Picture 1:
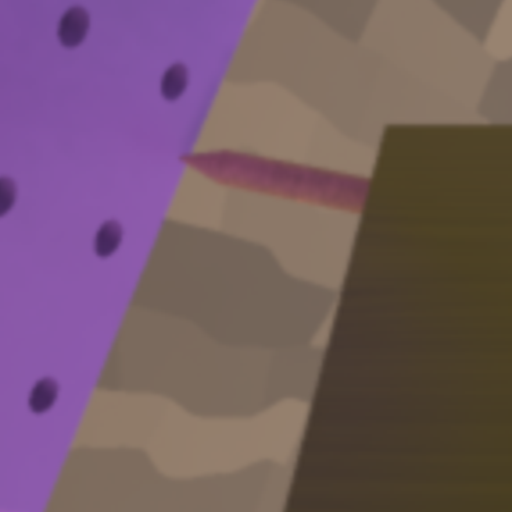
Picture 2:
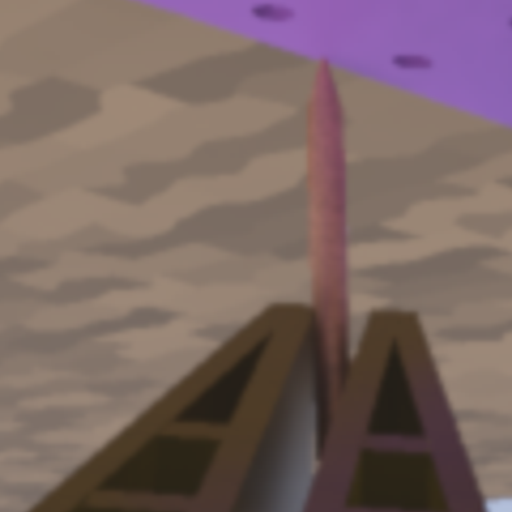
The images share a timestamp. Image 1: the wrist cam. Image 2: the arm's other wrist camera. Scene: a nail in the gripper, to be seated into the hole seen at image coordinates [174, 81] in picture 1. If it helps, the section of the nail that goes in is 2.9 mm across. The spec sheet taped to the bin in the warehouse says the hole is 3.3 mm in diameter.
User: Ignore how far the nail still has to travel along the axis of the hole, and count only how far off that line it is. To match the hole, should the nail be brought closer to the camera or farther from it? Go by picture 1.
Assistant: Closer

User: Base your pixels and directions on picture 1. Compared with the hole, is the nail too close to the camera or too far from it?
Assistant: Too far

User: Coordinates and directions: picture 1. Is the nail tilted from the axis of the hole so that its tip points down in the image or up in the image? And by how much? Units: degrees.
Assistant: down, 8°

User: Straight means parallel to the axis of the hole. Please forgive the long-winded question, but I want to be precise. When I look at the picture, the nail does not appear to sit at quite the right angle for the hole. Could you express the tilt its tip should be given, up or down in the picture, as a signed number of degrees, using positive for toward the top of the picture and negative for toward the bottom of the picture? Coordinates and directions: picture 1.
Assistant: +8°
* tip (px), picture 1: [181, 158]
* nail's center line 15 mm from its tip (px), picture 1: [334, 190]
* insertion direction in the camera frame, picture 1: [-0.84, -0.21, 0.49]
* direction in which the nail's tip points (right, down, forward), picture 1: [-0.88, -0.08, 0.47]
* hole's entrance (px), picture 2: [412, 62]
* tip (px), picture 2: [323, 57]
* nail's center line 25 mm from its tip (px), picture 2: [332, 374]
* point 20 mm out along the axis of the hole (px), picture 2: [391, 309]
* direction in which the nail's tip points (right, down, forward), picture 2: [-0.05, -1.00, 0.08]
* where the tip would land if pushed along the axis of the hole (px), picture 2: [323, 55]
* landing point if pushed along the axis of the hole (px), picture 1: [179, 157]
